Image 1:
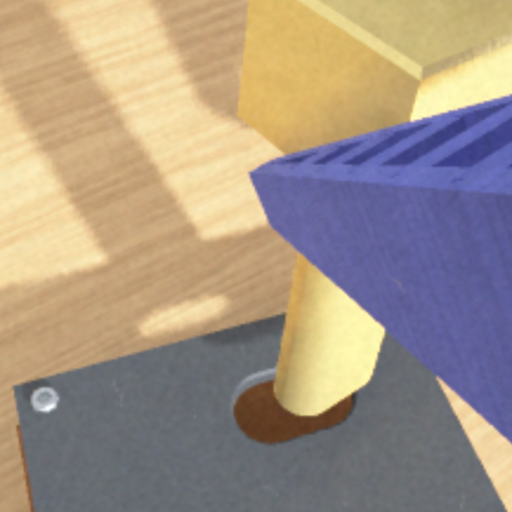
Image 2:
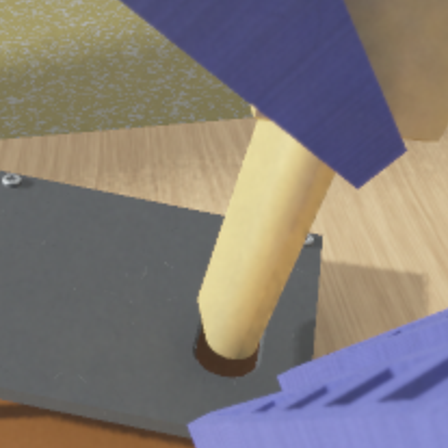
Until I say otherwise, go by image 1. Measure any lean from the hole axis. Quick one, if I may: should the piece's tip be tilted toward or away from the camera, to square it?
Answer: Away
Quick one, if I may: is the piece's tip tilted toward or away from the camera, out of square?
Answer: Toward
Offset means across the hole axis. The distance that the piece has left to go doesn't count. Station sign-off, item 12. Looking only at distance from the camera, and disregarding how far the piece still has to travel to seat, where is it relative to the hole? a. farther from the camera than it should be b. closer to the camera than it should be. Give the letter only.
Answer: a
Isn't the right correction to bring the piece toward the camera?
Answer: Yes
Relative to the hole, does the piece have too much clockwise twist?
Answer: No.
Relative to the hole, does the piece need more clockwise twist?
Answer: Yes.
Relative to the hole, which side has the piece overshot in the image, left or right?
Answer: Right
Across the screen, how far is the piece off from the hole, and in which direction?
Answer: 5.0 mm to the right
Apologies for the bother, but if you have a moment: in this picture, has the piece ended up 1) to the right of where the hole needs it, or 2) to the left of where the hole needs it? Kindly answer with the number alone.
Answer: 1
